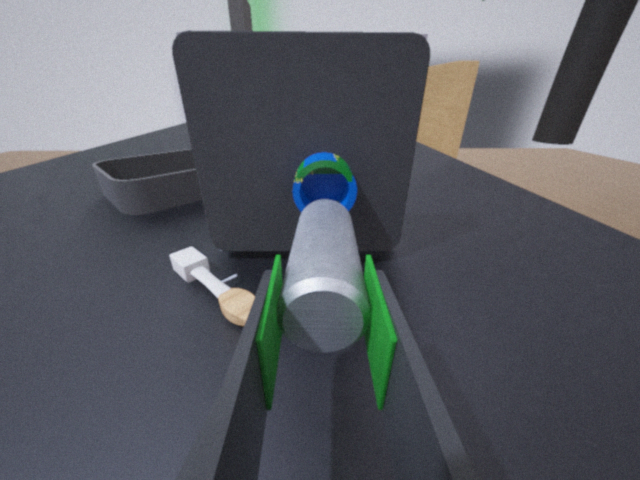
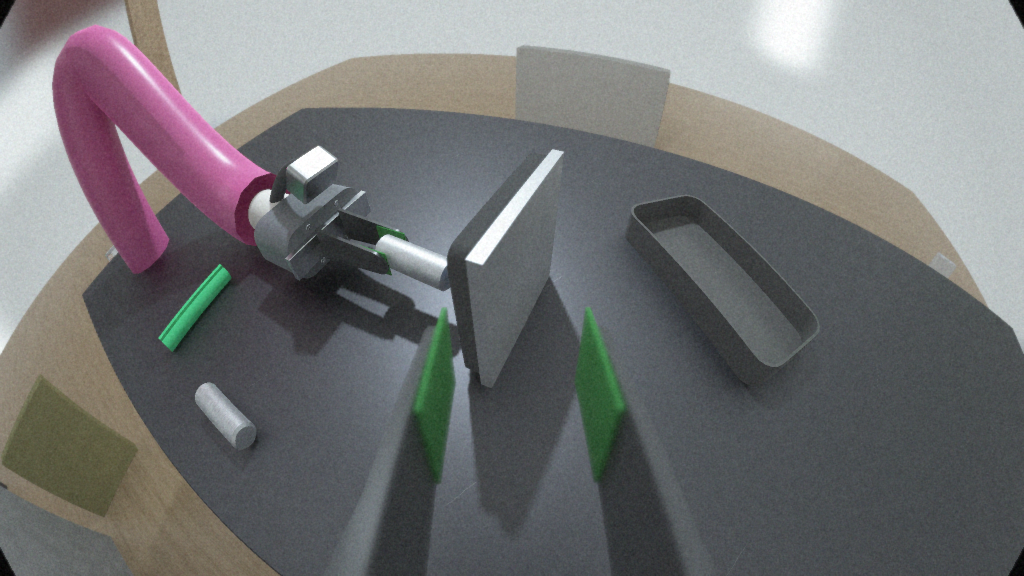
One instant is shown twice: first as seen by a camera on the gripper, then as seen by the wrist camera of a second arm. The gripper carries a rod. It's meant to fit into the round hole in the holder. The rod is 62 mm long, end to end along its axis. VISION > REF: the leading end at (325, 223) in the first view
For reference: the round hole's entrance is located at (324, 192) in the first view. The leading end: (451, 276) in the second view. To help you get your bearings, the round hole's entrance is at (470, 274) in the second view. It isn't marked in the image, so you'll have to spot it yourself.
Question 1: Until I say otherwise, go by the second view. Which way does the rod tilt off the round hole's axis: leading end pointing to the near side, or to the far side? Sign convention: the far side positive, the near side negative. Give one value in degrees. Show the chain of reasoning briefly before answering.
Leading end at (451, 276)
50 mm back along its center line: (394, 253)
If it were straight, that would be at (393, 257)
The difference has a component of 0.6 px to the near side
At about 0.76 px/mm, that's 0.6 / 0.76 = 0.8 mm
Its rear end leans asin(0.8 / 50) = 1° that way, so its leading end points to the far side
Final answer: +1
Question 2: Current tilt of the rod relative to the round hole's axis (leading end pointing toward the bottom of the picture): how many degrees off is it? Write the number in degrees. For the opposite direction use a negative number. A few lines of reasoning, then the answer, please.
Leading end at (451, 276)
50 mm back along its center line: (394, 253)
If it were straight, that would be at (393, 257)
The difference has a component of 4.1 px toward the top of the picture
At about 1.36 px/mm, that's 4.1 / 1.36 = 3.0 mm
Its rear end leans asin(3.0 / 50) = 3° that way, so its leading end points toward the bottom of the picture
Final answer: +3
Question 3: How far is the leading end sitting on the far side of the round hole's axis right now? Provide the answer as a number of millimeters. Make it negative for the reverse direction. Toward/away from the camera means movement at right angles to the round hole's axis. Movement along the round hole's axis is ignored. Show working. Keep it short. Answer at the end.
The second view: leading end at (451, 276), round hole at (470, 274)
The first view: leading end at (325, 223), round hole at (324, 192)
Let g be the gap along the axis, d the offset away from the second view's camera, and s the offset downward in the second view
s ≈ 5.4 mm
In the second view it looks 11.8 mm out along the axis: 0.93 g - 0.37 d = 11.8
In the first view it looks 13.2 mm out along the axis: 0.32 g + 0.68 d + 0.65 s = 13.2
Solving: g = 15.5 mm, d = 7.0 mm
Final answer: +7.0
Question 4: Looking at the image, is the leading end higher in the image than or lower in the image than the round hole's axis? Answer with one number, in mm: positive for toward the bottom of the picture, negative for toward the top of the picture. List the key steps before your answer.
Leading end at (451, 276), round hole at (470, 274)
Gap along the axis ≈ 15.4 mm
Pushed straight in, it lands at (471, 283)
Its miss has a component of 8.3 px toward the bottom of the picture
Scale that way ≈ 1.53 px/mm
Offset = 8.3 / 1.53 = 5.4 mm
Final answer: +5.4
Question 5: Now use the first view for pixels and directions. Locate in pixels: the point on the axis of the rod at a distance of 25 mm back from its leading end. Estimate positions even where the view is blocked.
(324, 250)
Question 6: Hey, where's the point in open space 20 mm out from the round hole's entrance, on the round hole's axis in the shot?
(326, 208)
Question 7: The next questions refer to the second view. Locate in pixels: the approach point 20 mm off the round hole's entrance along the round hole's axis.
(443, 265)
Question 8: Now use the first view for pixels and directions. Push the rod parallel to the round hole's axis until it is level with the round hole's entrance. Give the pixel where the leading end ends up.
(324, 209)
